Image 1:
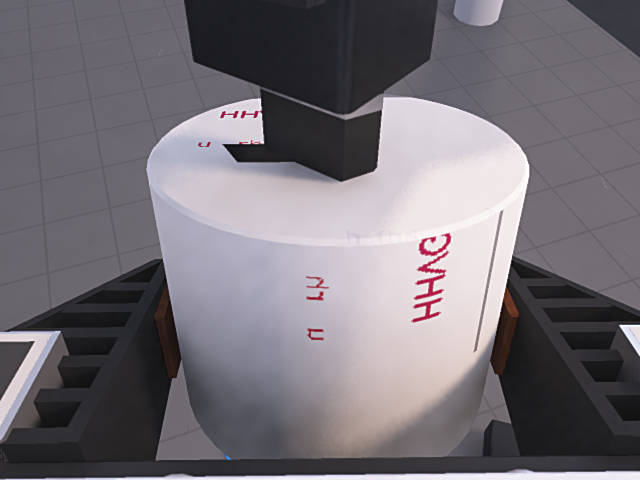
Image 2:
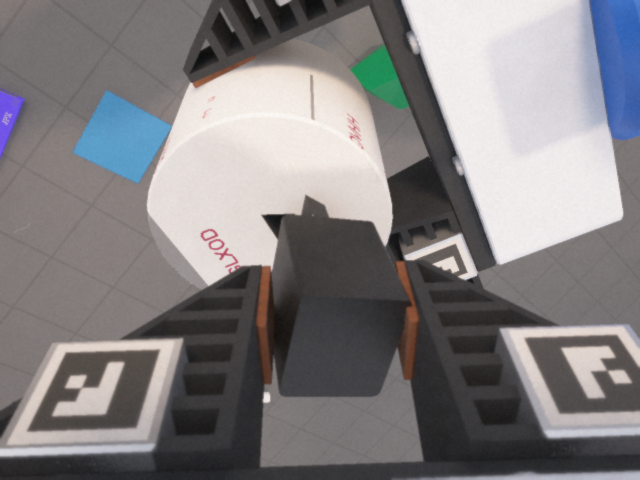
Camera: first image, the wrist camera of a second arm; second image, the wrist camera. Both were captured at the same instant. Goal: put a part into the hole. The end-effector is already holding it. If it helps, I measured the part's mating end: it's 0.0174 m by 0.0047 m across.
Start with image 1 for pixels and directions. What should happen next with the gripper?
Tilt the part's rear end 10 degrees farther from the camera, pivoting on its tip. Turn it 37 degrees counterclockwise, as seen from its rear end. Shift the part 3.0 mm left and 4.8 mm farther from the camera. Then slide it straight in.
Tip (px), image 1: (312, 158)
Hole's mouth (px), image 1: (291, 152)
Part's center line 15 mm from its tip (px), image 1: (312, 49)
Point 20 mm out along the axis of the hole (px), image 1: (285, 1)
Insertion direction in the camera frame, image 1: [0.01, 0.85, 0.52]
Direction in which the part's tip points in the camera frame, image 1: [0.00, 0.75, 0.66]
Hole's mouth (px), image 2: (295, 241)
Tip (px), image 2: (308, 227)
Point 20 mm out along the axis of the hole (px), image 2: (294, 304)
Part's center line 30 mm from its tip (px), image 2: (334, 318)
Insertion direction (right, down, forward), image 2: [-0.03, -0.63, 0.78]
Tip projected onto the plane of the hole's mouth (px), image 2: (308, 224)
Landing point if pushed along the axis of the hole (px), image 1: (312, 165)
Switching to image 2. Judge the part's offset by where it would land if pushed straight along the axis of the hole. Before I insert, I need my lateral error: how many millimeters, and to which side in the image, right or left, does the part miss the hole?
2.8 mm, right
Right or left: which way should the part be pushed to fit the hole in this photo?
It should be pushed to the left.
